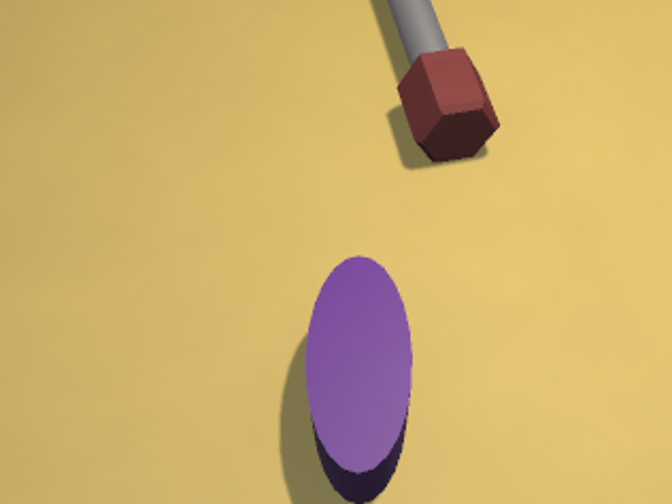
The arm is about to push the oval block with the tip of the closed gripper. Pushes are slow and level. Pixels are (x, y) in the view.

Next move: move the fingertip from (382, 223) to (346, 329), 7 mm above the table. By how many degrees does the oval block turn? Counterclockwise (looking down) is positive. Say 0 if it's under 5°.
12
